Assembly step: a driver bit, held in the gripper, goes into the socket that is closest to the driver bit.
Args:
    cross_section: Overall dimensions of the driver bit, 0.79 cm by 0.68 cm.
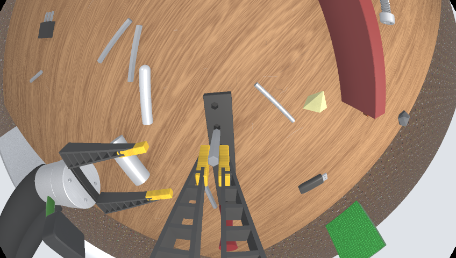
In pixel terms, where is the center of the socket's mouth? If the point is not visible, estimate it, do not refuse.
(216, 127)

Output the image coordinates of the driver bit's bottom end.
(216, 132)

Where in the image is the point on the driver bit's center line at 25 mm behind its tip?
(215, 141)

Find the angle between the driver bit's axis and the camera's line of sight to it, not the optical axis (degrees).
18

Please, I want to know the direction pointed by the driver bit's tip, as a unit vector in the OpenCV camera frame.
[-0.03, -0.28, 0.96]

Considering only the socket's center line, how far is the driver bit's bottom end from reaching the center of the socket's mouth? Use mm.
Hard to tell from this far: about 0 to 13 mm. A closer look would settle it.

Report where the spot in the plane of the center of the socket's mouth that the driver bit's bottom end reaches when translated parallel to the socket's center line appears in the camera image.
(217, 128)

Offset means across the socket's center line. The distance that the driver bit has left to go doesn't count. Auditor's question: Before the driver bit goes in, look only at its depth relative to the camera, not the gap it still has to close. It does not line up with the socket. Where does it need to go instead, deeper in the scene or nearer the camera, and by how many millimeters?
Nearer the camera, 1.8 mm

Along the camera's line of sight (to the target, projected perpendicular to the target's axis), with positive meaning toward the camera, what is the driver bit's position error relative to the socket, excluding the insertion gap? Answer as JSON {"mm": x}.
{"mm": -1.8}

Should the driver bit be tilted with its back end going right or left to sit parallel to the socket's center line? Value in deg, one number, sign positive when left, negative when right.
-1

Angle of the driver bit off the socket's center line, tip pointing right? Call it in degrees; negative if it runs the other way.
1

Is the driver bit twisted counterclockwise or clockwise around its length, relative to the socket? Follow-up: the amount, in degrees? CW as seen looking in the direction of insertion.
Can't tell exactly from this view: probably between 16 degrees clockwise and 19 degrees counterclockwise. A closer look or another angle would help.

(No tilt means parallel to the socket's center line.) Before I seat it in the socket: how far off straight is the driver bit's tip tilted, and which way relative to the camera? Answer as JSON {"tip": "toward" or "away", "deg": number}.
{"tip": "away", "deg": 9}

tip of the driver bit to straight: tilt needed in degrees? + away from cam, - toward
-9°
